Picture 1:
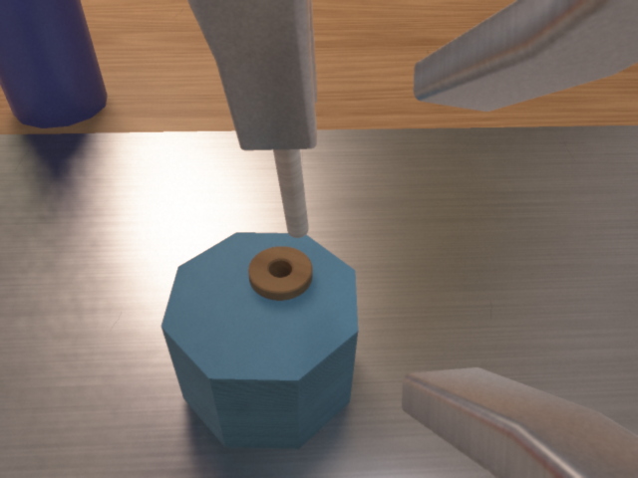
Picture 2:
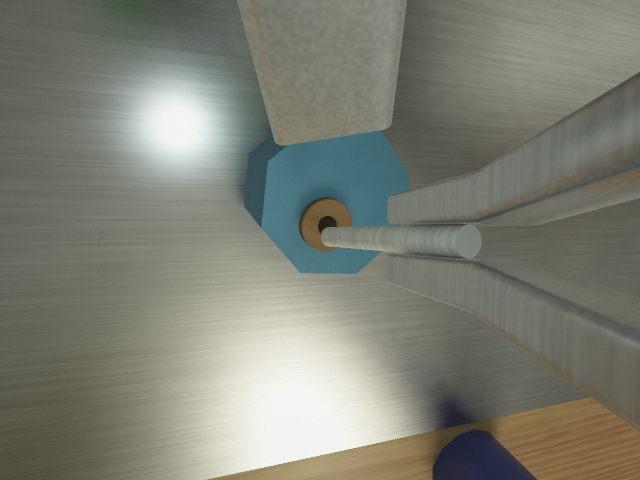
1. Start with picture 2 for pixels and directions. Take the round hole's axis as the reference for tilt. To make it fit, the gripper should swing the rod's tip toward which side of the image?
Right

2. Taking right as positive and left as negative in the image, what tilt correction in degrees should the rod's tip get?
5.3°

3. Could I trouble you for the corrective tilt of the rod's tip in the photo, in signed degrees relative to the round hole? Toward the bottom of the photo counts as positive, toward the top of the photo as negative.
-13.4°

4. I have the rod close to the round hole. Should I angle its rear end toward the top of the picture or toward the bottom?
Bottom

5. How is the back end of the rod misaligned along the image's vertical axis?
Tilted up

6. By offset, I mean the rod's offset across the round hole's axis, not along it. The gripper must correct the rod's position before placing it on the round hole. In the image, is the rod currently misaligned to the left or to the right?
To the left

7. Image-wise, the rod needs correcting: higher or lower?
Lower

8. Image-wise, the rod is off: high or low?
High
